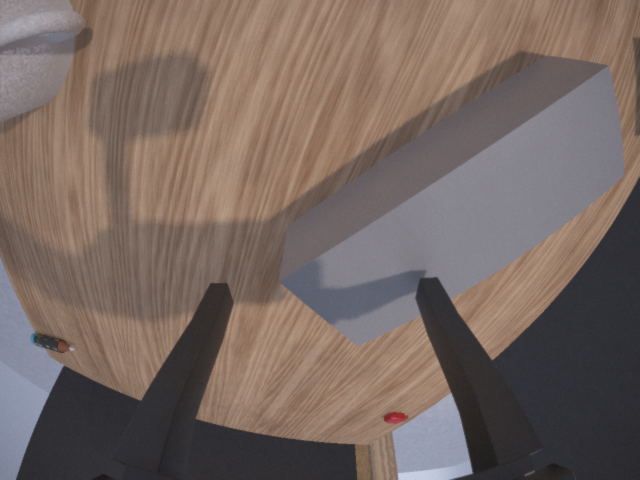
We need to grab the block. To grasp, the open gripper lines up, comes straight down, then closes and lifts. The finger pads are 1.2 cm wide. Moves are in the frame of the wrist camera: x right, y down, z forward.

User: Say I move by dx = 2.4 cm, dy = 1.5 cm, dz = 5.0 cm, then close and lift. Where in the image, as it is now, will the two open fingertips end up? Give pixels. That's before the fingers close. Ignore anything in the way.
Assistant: (295, 304) and (426, 298)

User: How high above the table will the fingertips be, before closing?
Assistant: 2.1 cm

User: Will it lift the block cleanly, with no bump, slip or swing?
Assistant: No.
